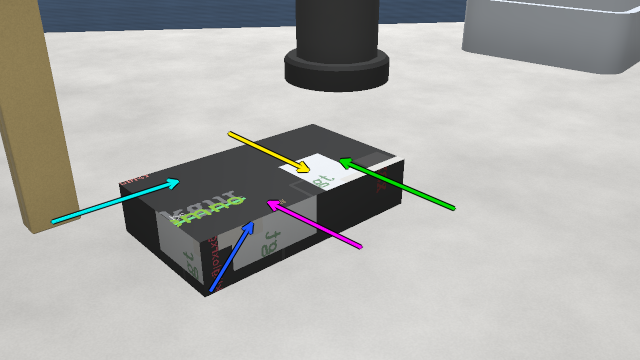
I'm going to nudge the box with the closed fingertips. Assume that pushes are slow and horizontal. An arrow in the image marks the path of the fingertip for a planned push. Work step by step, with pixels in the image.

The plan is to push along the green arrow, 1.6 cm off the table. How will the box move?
Center of mass: (269, 193)
Path: (453, 208) to (341, 160)
Looking along the push, its line passes 4.7 cm right of the center of mass.
Pushing on the right turns it counterclockwise.
Answer: It slides, and turns counterclockwise by about 25° (seen from above).
